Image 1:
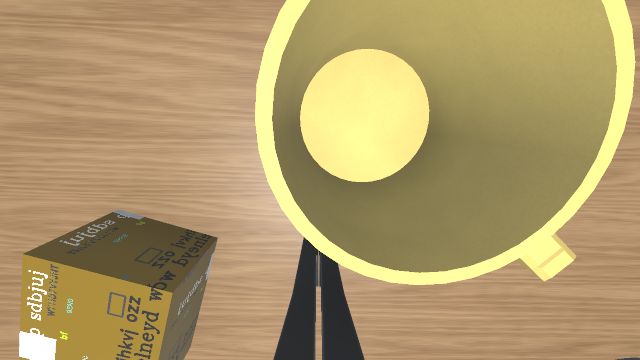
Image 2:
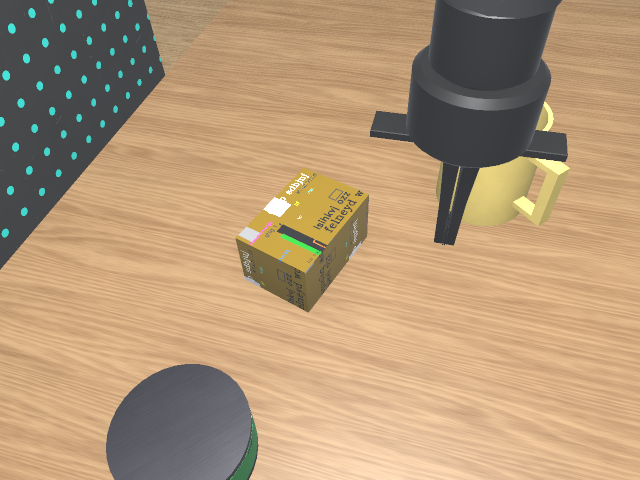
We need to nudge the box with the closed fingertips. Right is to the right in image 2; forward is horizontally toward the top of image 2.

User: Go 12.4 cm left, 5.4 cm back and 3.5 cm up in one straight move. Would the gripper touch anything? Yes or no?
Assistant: Yes
